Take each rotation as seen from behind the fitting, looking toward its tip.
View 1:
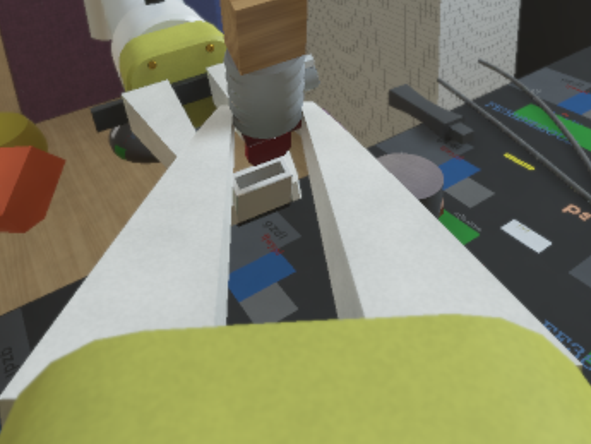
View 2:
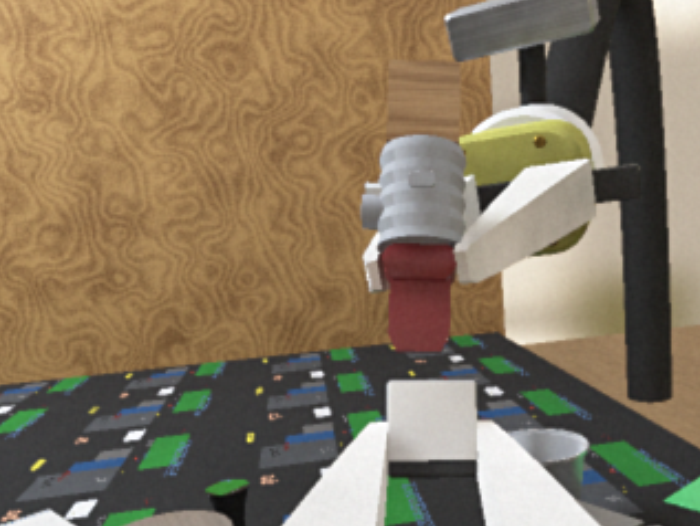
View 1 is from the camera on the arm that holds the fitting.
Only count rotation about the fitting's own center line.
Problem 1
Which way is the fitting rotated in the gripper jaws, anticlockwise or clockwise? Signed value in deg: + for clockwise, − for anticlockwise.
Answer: -20
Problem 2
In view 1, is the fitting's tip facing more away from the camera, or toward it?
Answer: away
